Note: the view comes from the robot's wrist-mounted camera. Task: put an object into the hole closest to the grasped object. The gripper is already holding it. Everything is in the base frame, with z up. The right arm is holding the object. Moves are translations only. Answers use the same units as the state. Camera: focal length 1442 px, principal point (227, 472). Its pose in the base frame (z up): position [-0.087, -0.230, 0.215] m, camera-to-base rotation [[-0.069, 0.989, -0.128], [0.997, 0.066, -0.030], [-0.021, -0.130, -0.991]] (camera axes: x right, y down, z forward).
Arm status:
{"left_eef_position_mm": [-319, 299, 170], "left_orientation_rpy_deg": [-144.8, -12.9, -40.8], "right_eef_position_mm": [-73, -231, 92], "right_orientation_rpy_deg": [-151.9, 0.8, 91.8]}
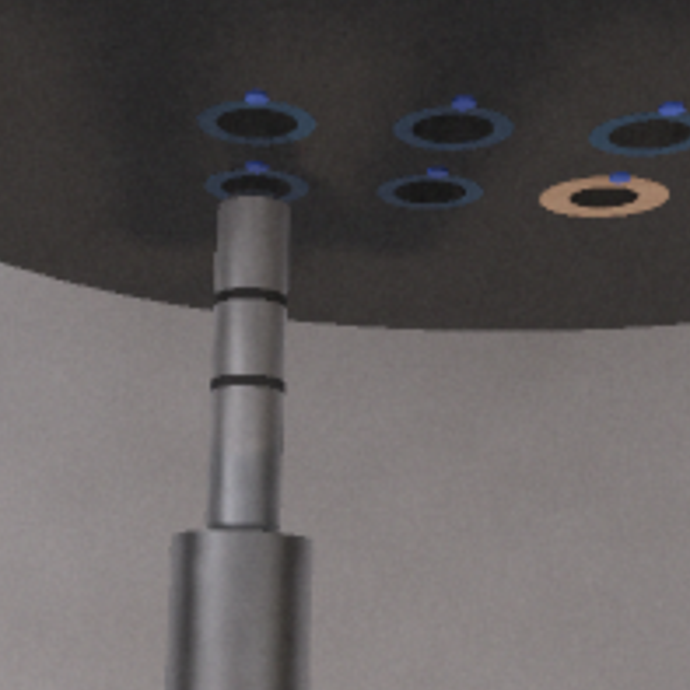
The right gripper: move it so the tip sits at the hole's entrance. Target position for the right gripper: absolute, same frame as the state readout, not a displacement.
[-79, -231, 93]

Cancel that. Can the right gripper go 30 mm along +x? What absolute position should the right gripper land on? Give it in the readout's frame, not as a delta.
[-43, -231, 92]
